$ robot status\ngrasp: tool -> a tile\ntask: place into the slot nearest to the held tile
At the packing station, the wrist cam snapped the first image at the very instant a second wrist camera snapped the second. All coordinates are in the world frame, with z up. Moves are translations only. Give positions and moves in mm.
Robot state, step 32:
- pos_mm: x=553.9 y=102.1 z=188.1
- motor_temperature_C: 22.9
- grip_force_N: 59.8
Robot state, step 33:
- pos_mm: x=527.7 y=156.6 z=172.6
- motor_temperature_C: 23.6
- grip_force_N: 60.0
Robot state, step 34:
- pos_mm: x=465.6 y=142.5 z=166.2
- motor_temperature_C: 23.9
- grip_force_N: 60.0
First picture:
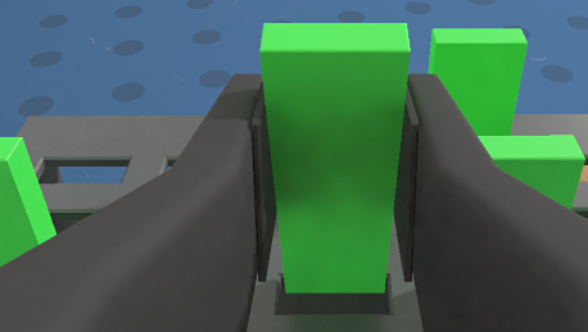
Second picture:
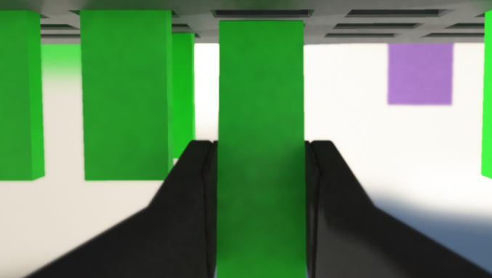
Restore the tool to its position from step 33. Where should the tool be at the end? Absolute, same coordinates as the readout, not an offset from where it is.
x=527.7 y=156.6 z=172.6

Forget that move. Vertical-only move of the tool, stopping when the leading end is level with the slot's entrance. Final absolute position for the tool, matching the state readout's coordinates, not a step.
x=465.6 y=142.5 z=164.5
